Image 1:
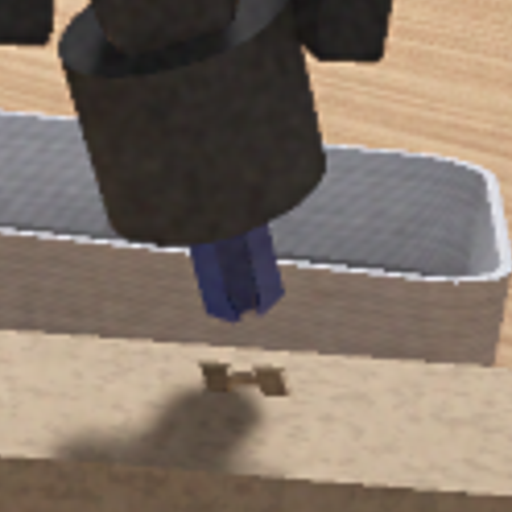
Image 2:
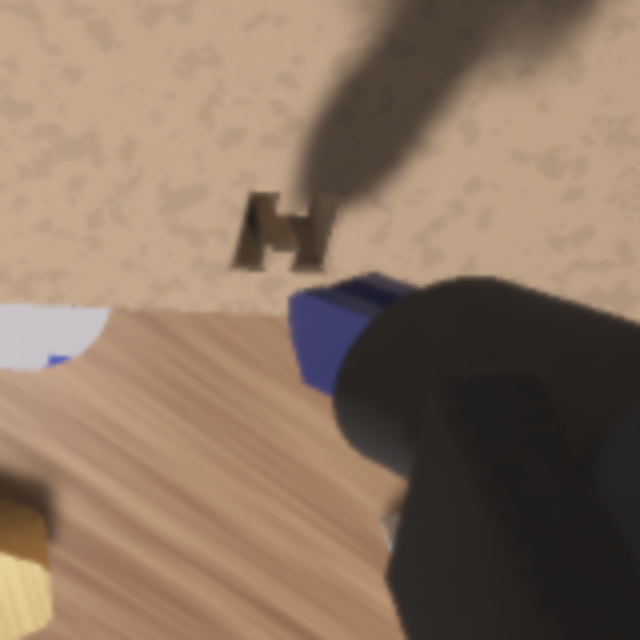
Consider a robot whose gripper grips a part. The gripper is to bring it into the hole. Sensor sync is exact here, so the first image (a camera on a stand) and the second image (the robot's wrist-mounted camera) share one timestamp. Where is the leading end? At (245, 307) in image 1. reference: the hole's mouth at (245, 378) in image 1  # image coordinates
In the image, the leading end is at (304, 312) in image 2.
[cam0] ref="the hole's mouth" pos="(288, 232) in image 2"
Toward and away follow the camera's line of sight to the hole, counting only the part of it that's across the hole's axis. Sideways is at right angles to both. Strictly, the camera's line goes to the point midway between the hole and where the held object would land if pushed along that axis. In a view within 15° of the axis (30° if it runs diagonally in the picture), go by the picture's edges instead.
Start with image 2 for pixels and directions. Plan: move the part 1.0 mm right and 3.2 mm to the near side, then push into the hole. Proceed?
Not yet. Swing the part's tail end 29.9° left and 16.4° to the far side, pivoting on its leading end. Turn it 4.5° clockwise, as seen from its tail end. Then make that move, and guide it straight in.
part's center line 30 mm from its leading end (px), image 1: (190, 87)
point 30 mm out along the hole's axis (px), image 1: (290, 84)
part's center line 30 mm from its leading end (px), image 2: (592, 431)
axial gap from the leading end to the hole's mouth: 6.4 mm
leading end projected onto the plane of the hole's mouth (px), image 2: (286, 262)
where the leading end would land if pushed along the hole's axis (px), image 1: (236, 367)
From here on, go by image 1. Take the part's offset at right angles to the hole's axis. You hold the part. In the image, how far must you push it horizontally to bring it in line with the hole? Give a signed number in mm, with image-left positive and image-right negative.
-1.0 mm
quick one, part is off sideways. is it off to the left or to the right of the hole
to the left
